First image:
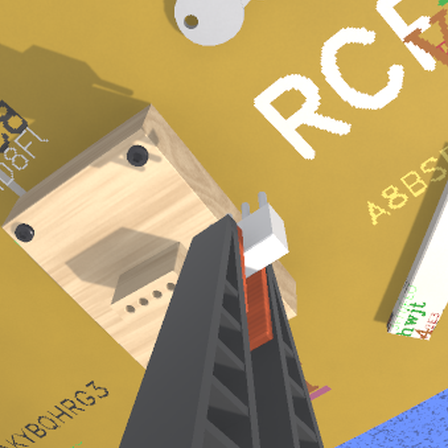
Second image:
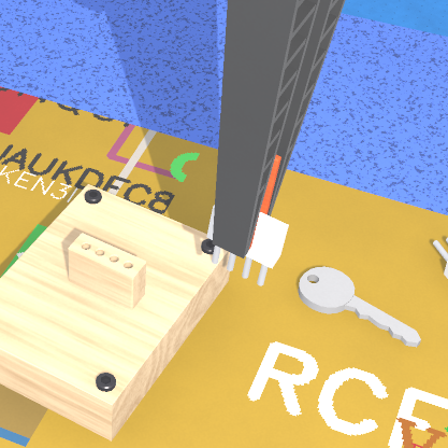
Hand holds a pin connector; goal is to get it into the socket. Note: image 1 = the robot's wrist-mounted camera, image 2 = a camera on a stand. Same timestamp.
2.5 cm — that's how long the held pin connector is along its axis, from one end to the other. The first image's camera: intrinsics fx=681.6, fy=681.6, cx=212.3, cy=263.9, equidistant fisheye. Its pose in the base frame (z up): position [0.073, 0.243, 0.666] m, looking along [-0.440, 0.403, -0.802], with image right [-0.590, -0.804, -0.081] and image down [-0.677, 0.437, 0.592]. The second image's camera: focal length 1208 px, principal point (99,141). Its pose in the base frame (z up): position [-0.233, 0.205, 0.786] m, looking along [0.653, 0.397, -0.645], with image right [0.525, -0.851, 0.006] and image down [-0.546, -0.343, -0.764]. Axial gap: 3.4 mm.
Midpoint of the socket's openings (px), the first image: (149,298)
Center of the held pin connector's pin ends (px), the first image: (237,211)
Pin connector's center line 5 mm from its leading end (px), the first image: (237,221)
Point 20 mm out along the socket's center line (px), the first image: (138,346)
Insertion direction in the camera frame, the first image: [0.08, -0.59, 0.80]
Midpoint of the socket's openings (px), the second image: (107,255)
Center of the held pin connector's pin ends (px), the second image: (237,272)
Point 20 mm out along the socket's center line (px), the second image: (107,207)
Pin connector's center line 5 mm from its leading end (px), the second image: (240,261)
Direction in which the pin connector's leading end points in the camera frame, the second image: [-0.07, 0.72, 0.69]
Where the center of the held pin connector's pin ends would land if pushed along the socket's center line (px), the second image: (236,280)
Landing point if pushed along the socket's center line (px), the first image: (237,204)
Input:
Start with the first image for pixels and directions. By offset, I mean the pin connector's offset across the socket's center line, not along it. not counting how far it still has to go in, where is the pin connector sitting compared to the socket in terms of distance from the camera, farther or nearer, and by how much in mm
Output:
nearer, 35.9 mm
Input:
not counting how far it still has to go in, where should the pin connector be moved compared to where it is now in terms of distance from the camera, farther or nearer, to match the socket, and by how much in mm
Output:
farther, 35.9 mm
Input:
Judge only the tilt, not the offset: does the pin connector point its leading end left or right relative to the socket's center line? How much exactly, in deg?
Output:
Left, 4.2 deg
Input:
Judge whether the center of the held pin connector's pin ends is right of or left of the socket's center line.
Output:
Right
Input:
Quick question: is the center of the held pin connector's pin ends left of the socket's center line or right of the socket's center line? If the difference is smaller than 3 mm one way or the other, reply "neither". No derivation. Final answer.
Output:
Right
